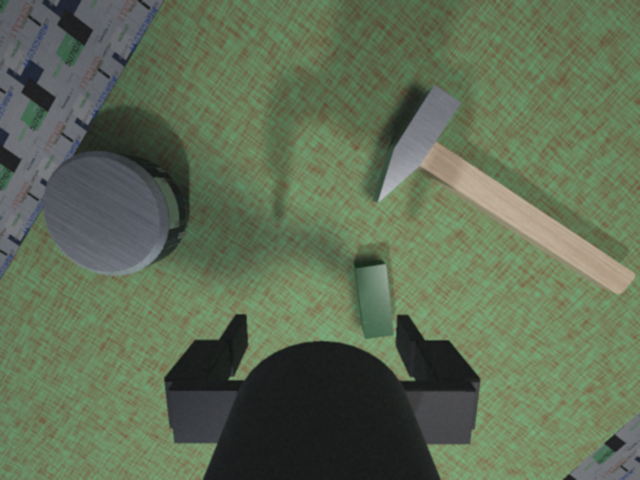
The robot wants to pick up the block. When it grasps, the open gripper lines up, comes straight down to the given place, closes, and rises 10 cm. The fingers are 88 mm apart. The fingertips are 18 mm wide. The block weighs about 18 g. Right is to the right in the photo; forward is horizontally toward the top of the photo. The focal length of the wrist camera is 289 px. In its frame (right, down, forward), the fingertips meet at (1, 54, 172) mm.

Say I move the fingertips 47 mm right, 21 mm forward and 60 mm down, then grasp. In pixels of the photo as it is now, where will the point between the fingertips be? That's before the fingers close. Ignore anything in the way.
(382, 267)

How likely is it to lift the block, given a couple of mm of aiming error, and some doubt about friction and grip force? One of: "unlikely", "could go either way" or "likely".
likely
